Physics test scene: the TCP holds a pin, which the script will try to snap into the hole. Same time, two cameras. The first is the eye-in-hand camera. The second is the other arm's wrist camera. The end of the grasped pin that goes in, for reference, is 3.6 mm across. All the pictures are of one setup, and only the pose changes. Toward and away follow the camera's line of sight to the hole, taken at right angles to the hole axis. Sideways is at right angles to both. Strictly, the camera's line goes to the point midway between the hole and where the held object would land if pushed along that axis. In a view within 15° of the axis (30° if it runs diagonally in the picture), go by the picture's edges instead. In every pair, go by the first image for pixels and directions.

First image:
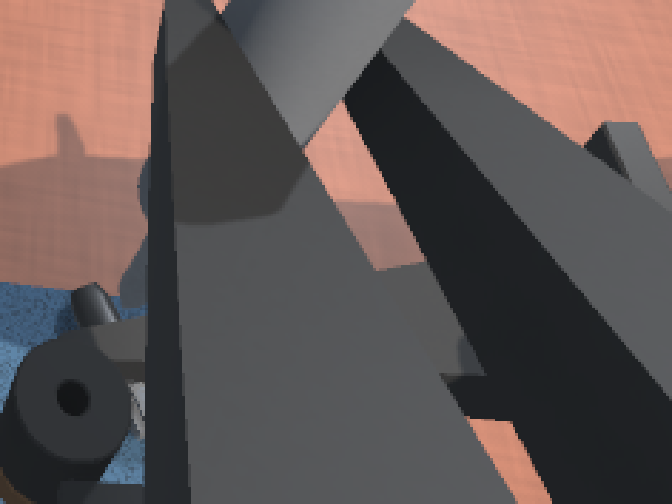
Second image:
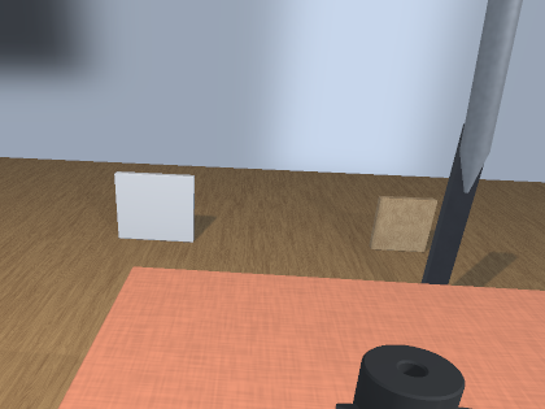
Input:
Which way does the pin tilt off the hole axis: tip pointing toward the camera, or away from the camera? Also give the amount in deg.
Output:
Away, 3°
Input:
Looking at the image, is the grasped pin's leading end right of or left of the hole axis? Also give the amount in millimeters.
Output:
Right, 0.6 mm
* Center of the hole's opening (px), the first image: (72, 397)

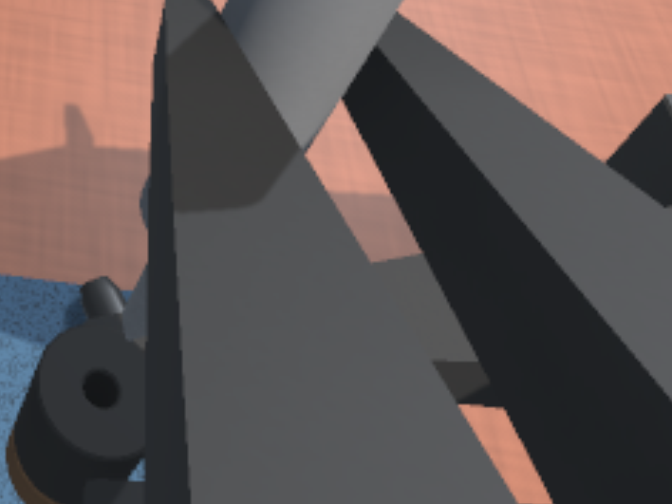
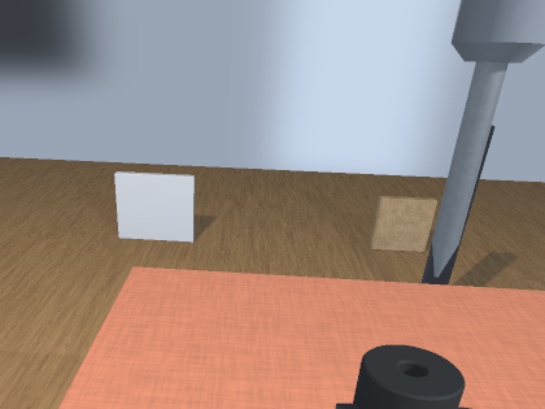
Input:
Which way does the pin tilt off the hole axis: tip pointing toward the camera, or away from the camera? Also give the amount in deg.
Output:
0°
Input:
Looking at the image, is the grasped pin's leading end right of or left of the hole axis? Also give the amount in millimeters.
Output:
0.0 mm
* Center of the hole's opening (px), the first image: (101, 389)

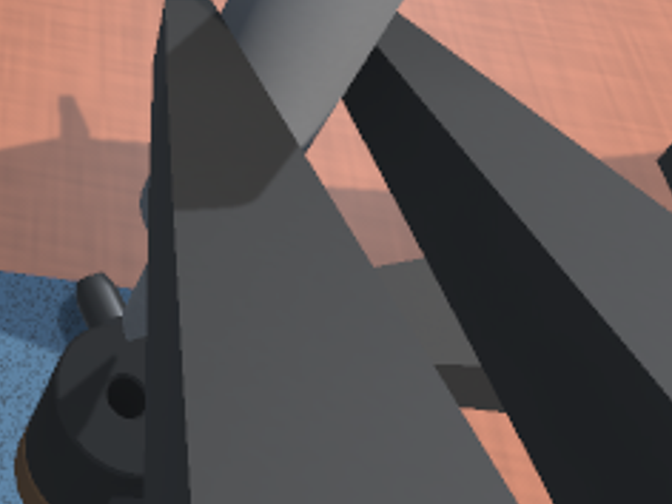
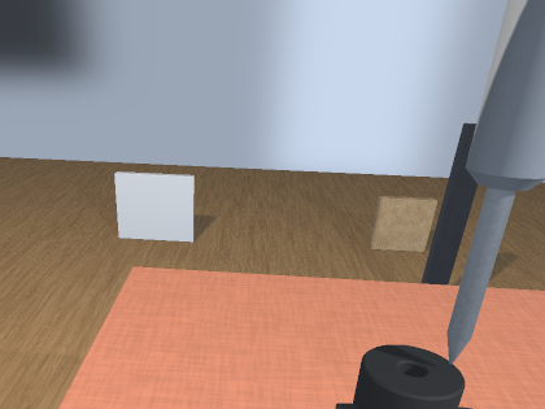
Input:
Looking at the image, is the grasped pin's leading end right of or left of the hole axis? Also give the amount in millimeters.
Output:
Left, 3.1 mm
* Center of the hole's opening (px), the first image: (127, 396)

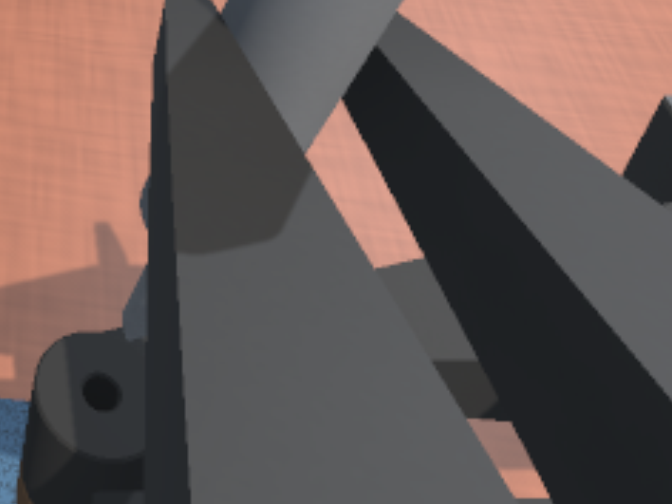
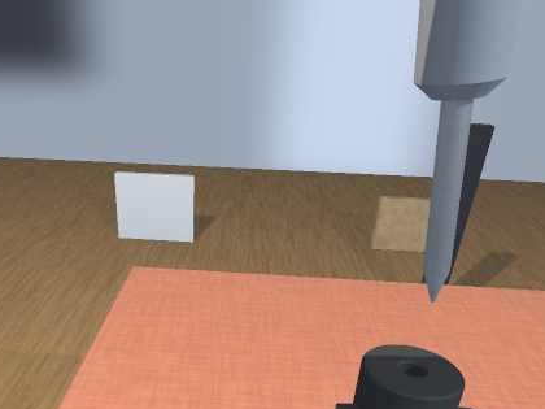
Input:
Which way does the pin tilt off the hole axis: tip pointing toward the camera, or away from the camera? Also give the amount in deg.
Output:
Away, 7°
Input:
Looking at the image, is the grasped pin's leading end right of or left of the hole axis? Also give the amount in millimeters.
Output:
Right, 1.5 mm
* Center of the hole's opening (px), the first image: (100, 392)

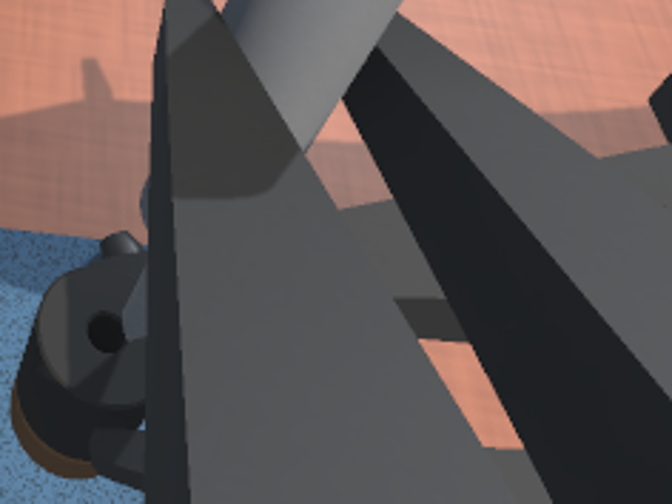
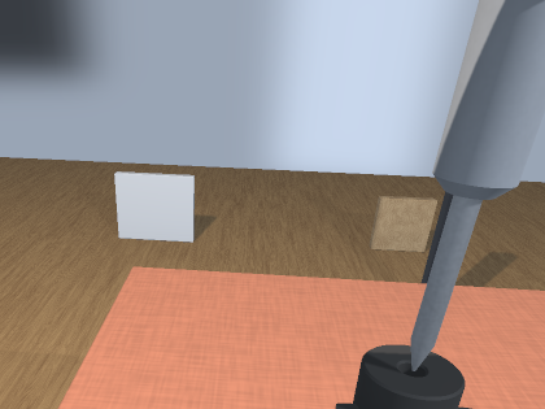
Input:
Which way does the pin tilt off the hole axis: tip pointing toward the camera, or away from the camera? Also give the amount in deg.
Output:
Toward, 2°
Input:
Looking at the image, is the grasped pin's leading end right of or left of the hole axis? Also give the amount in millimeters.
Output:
Right, 2.3 mm
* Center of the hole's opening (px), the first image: (106, 333)
